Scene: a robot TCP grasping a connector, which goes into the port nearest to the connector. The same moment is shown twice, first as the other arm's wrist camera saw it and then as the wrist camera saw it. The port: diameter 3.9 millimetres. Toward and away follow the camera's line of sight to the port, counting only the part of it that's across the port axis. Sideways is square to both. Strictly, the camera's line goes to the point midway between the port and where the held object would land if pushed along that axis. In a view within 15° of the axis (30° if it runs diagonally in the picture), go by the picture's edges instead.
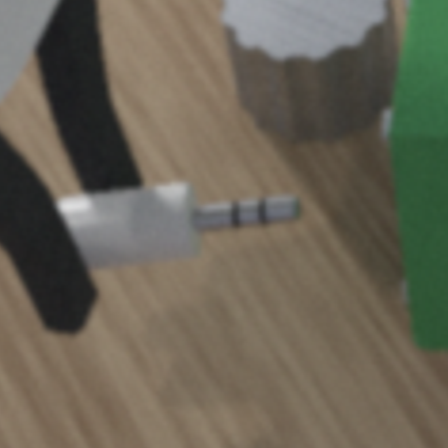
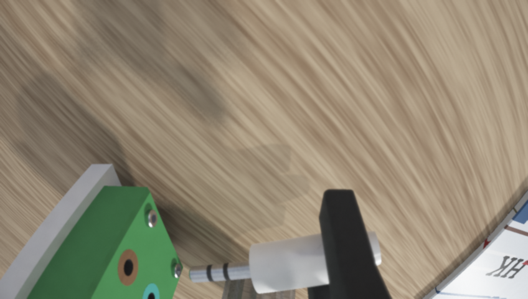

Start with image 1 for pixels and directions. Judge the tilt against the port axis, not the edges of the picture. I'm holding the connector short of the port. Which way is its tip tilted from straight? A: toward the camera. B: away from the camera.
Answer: B
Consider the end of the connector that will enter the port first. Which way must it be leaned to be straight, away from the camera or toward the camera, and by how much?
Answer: Toward the camera, 3°
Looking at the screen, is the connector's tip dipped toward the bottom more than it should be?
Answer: No
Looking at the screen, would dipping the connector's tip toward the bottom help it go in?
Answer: Yes
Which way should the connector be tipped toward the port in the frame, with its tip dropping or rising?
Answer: dropping
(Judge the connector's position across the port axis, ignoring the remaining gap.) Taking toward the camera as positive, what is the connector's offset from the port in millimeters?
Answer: -2.0 mm
